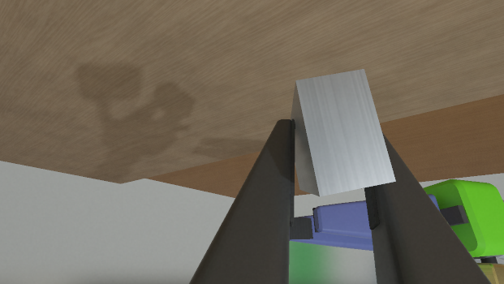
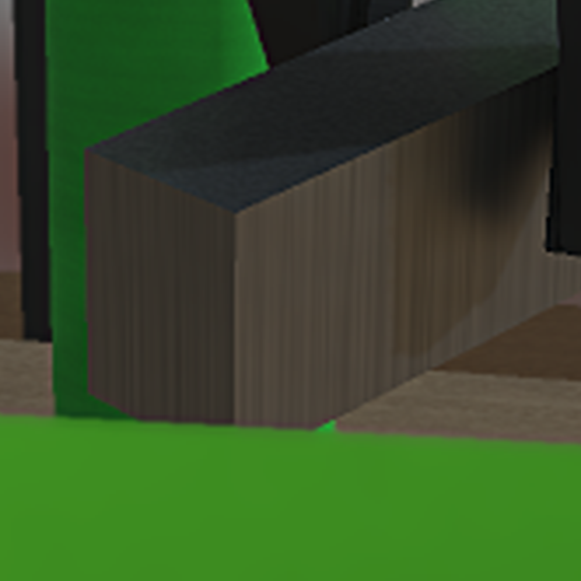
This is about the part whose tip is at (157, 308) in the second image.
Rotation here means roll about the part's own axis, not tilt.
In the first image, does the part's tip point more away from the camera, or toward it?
away

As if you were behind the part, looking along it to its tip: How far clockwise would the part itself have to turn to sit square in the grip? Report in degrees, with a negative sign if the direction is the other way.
13

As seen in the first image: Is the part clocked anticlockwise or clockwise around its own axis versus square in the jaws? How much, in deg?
13° anticlockwise

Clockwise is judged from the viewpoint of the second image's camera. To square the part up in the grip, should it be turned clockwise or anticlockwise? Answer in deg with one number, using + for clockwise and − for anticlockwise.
-13
